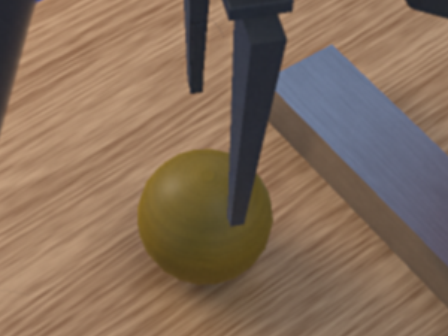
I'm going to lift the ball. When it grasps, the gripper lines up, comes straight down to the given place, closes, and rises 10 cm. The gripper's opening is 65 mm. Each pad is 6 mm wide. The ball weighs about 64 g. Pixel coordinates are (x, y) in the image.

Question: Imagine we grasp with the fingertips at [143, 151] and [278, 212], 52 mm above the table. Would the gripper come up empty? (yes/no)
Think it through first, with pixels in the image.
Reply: Way in: clear.
The fingers overlap it by 7 mm from their tips.
They meet a corner or a slope.
That's too steep for friction to hold.
Answer: yes
